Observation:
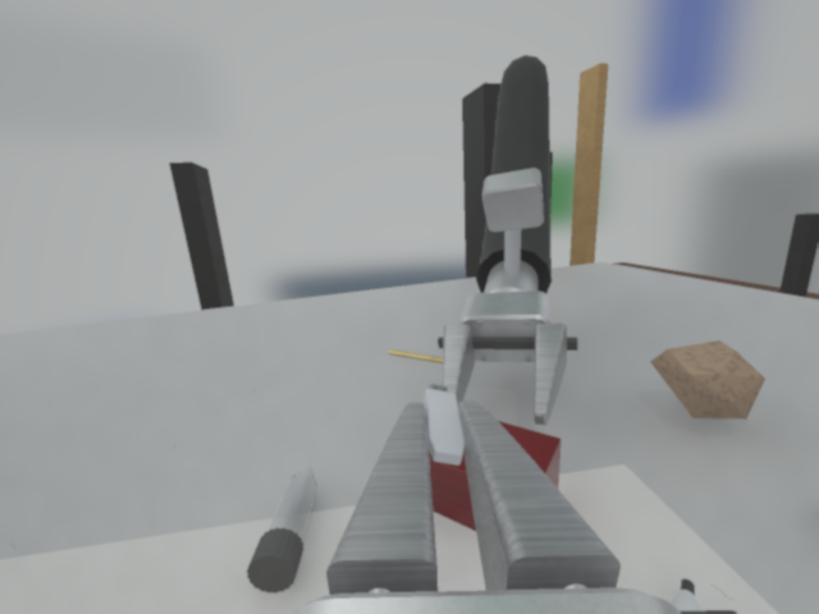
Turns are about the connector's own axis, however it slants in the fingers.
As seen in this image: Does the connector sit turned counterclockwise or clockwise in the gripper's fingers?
Clockwise
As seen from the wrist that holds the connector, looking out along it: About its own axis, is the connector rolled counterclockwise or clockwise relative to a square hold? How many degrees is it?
Clockwise, 13.8°
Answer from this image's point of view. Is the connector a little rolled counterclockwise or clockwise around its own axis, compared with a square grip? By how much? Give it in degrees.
Clockwise, 13.8°
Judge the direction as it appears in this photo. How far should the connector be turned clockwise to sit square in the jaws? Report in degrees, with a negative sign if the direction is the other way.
-13.8
